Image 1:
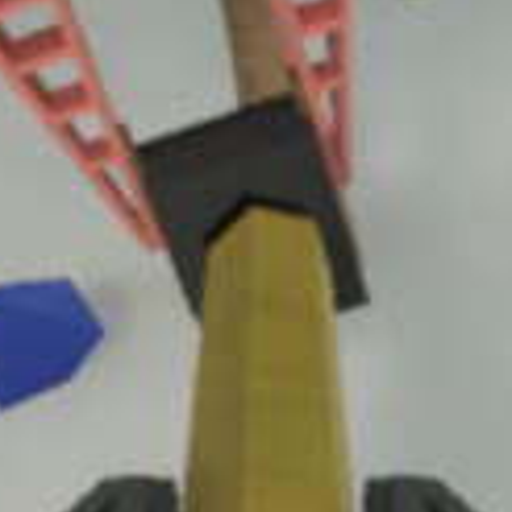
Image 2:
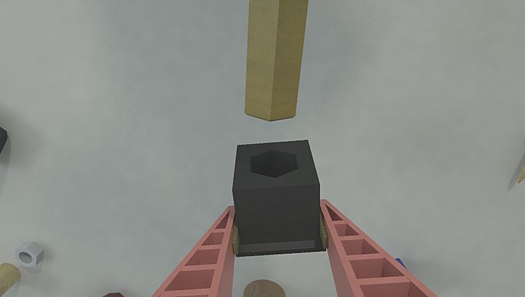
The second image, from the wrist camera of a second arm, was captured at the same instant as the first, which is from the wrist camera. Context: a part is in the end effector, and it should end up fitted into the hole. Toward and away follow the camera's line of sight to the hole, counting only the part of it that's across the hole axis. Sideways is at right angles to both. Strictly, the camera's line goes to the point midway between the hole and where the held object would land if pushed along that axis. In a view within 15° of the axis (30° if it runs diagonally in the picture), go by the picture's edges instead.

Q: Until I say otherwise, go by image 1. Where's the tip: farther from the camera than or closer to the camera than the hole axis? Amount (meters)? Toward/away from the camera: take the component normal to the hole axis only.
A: 0.004 m closer
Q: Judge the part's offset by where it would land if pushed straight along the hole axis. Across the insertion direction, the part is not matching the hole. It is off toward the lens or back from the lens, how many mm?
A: Toward the lens, 4 mm.
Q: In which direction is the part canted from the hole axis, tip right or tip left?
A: right
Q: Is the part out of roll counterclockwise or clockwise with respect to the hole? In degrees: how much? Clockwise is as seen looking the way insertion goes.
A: 2° clockwise
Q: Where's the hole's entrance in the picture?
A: (262, 248)
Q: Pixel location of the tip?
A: (270, 260)
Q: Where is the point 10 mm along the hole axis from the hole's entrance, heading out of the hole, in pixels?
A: (272, 272)
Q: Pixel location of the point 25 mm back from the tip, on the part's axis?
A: (270, 350)
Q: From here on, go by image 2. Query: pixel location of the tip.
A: (269, 111)
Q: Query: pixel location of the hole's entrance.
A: (273, 162)
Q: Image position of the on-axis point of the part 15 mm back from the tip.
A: (274, 52)
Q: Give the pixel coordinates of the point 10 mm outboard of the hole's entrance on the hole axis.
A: (271, 131)
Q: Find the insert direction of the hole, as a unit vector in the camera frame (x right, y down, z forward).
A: [0.08, 0.87, 0.48]
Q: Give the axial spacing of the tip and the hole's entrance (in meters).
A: 0.018
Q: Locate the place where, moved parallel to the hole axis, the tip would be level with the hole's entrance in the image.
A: (274, 170)
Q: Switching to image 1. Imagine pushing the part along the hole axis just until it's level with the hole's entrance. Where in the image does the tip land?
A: (252, 218)
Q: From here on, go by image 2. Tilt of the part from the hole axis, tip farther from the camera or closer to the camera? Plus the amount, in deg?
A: 1° closer
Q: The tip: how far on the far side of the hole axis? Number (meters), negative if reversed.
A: -0.004
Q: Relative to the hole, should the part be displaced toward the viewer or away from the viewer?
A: Away from the viewer
